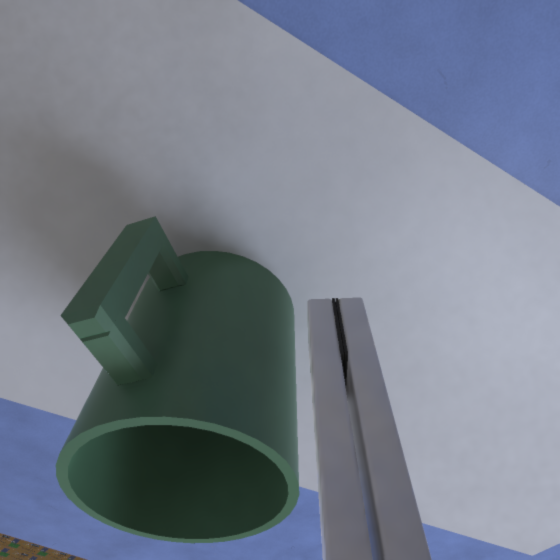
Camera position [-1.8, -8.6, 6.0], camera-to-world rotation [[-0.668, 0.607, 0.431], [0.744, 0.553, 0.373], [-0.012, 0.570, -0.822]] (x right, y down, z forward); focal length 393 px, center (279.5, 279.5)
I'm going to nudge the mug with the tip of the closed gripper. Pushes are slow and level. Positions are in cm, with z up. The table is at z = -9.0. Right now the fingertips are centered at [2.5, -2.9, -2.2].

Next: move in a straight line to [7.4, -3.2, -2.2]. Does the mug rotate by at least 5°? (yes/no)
no
